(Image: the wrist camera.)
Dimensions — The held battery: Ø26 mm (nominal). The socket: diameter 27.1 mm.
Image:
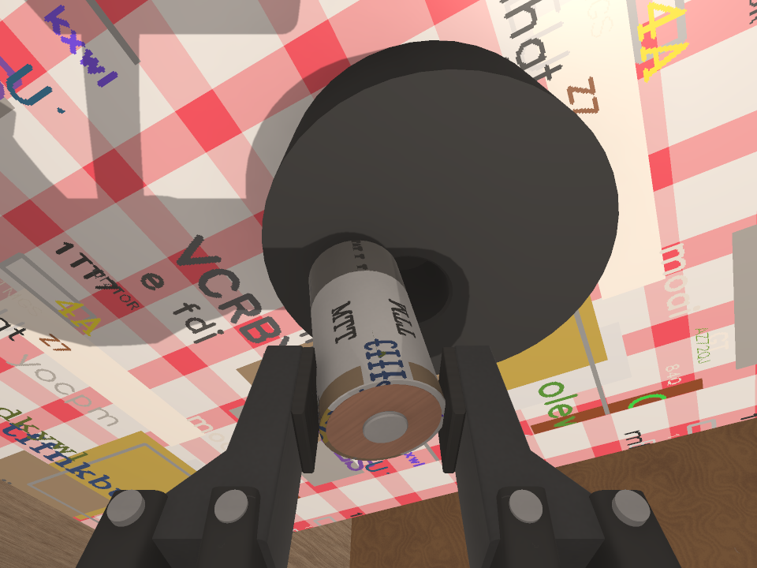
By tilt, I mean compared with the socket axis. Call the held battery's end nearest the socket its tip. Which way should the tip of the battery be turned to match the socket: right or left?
Right
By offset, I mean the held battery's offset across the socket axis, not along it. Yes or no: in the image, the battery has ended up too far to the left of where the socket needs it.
Yes
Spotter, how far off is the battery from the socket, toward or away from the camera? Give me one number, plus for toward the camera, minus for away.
+10.1 mm
